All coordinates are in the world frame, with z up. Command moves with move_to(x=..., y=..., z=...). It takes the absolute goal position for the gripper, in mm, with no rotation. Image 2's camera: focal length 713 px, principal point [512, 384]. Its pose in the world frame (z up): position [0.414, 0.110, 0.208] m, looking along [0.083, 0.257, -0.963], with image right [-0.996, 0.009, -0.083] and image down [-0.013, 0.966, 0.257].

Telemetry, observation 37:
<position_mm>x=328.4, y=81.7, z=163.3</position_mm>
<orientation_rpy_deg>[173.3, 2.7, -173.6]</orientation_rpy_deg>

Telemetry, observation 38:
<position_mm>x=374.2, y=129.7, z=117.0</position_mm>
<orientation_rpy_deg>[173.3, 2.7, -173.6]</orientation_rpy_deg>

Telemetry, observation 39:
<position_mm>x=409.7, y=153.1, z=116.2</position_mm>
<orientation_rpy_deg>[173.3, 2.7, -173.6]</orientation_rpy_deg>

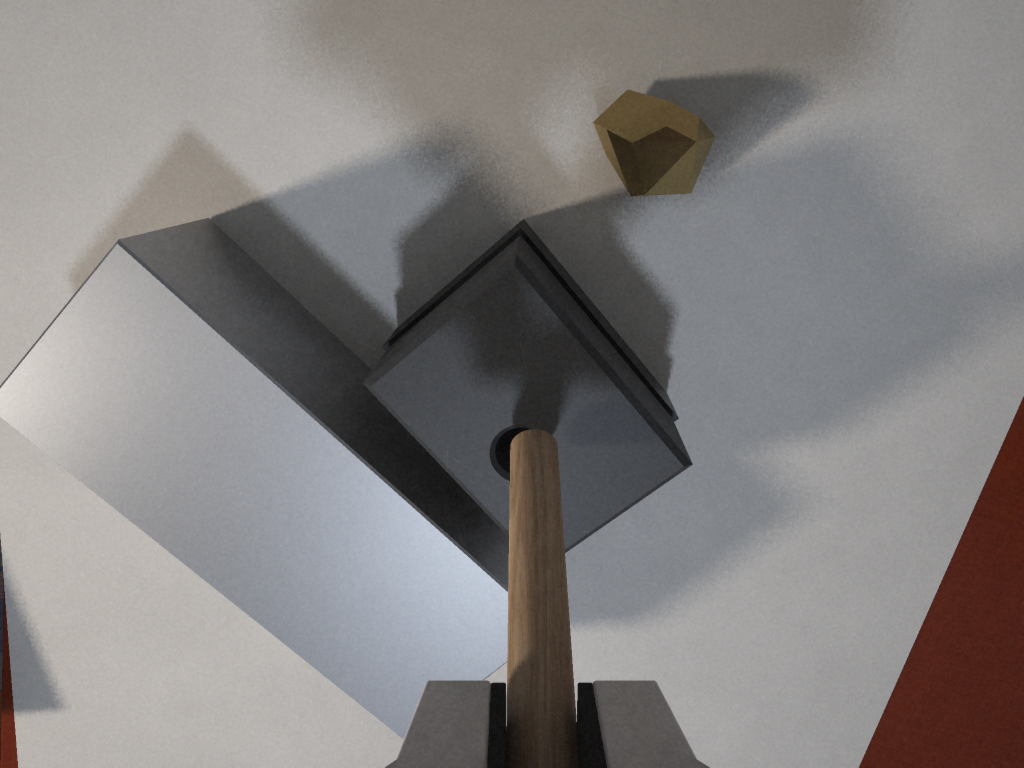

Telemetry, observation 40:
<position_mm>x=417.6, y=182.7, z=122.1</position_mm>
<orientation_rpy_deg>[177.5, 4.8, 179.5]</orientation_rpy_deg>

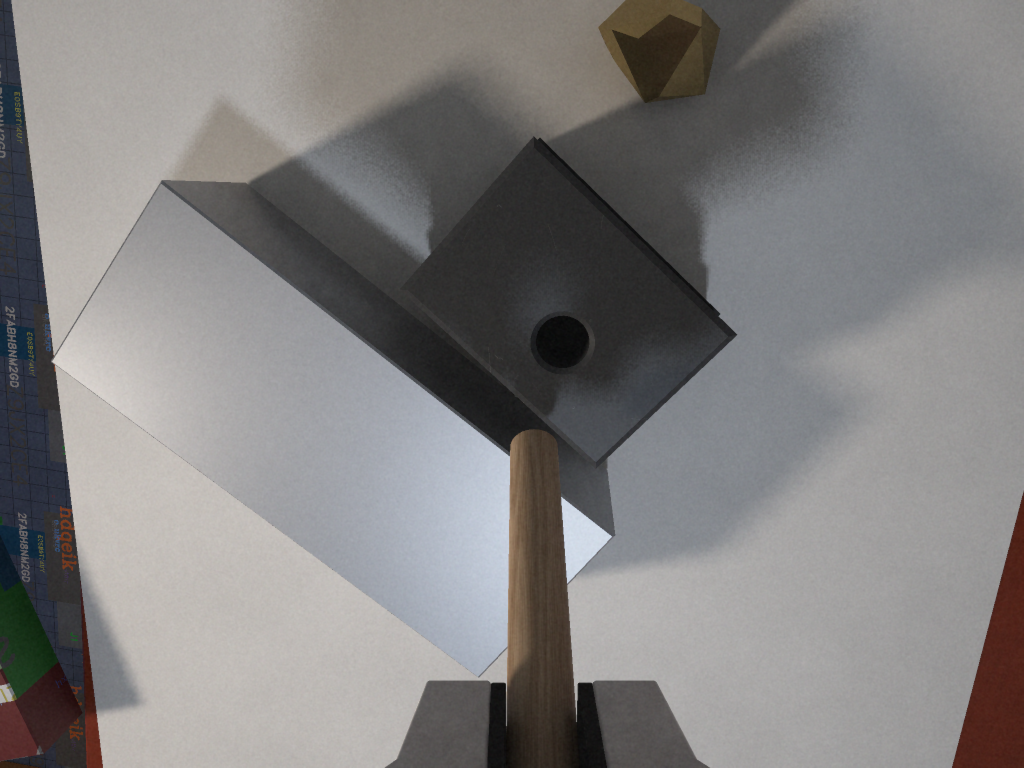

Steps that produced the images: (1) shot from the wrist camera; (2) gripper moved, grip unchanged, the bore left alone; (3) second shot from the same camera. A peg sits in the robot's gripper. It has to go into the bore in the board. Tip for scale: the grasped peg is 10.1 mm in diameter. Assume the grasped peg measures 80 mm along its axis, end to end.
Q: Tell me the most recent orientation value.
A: [177.5, 4.8, 179.5]
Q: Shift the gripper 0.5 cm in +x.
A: move_to(x=422.6, y=182.7, z=122.1)
